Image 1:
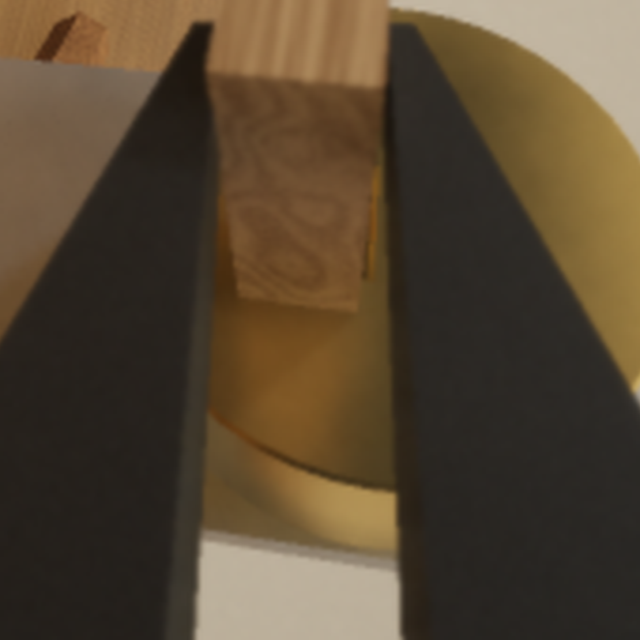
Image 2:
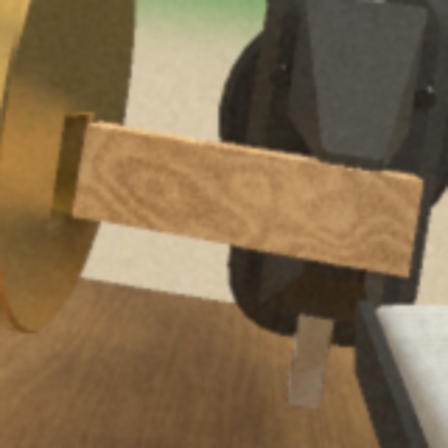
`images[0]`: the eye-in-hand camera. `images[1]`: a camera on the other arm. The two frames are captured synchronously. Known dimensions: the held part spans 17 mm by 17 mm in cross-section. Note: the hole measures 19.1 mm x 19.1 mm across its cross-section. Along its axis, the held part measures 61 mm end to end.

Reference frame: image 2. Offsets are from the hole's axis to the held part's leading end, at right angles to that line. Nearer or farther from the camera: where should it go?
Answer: nearer
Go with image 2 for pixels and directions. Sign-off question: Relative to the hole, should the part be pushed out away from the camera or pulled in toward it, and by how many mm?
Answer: In toward the camera, 6.8 mm
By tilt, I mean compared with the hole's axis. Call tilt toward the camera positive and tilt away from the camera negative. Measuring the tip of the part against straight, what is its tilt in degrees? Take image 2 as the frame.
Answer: +6°
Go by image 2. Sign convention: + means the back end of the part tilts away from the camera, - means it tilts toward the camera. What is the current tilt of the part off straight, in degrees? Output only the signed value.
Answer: +6
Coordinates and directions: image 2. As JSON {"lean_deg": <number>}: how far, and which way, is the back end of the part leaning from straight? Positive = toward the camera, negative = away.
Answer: {"lean_deg": -6}
